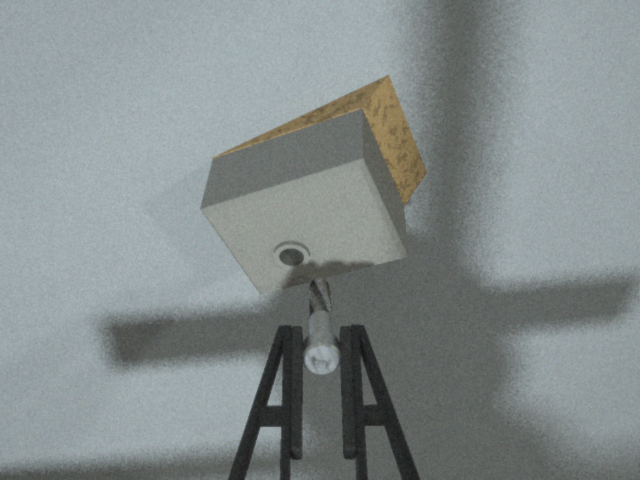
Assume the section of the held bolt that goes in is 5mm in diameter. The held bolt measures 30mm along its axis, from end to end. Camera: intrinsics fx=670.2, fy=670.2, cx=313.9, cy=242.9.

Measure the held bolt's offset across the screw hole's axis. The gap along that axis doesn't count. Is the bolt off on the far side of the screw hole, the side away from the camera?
Yes
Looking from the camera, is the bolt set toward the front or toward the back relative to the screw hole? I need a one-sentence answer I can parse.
It is set toward the back.
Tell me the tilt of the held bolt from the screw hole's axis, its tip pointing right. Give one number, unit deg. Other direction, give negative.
-2
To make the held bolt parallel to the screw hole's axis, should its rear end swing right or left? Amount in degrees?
2 degrees left
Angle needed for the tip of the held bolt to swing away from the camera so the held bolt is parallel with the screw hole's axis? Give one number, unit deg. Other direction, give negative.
-18
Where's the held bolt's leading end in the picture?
(319, 286)
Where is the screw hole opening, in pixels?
(291, 257)
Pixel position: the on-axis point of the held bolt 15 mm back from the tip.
(320, 320)
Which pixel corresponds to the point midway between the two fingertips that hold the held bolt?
(321, 331)
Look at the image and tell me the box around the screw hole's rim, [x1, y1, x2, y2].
[279, 248, 304, 266]
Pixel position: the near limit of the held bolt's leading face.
(320, 277)
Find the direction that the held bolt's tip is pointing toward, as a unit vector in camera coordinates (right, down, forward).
[-0.01, -0.43, 0.90]
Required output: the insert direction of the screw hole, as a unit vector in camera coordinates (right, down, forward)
[0.04, -0.69, 0.72]
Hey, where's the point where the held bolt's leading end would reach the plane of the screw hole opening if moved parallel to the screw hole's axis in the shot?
(320, 277)
